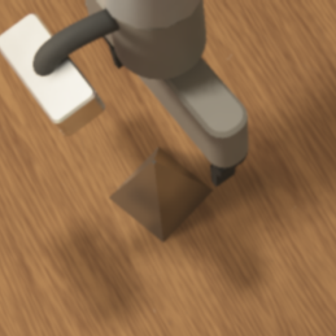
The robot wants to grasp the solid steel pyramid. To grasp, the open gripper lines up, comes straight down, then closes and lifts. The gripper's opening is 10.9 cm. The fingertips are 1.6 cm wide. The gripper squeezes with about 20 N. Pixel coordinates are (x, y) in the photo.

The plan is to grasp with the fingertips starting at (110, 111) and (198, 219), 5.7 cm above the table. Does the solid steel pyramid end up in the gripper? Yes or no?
No
